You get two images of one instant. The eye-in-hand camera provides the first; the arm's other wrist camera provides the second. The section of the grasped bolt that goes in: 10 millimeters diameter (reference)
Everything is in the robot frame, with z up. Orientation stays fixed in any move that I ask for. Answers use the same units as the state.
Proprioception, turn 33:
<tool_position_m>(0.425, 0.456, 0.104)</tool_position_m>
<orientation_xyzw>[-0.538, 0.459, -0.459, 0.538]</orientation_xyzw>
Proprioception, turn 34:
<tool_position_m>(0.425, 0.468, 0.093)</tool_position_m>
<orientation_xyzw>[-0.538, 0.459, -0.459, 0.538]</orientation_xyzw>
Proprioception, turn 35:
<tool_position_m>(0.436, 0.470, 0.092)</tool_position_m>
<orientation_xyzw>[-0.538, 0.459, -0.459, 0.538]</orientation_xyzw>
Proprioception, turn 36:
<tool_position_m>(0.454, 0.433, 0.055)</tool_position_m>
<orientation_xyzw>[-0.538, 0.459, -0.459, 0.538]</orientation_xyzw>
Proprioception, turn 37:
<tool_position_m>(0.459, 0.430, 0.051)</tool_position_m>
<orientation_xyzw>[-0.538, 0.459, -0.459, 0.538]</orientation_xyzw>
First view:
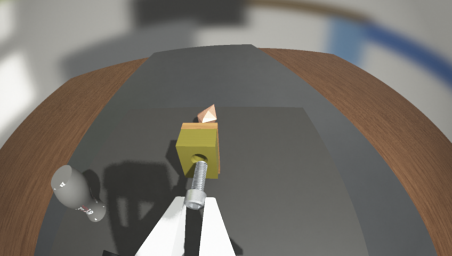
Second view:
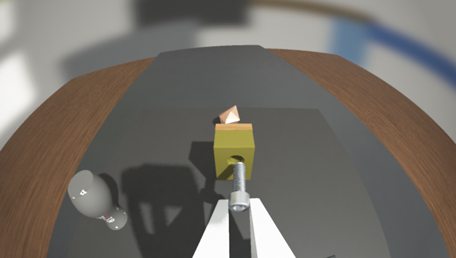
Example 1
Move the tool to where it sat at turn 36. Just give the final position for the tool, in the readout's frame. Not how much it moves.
(0.454, 0.433, 0.055)
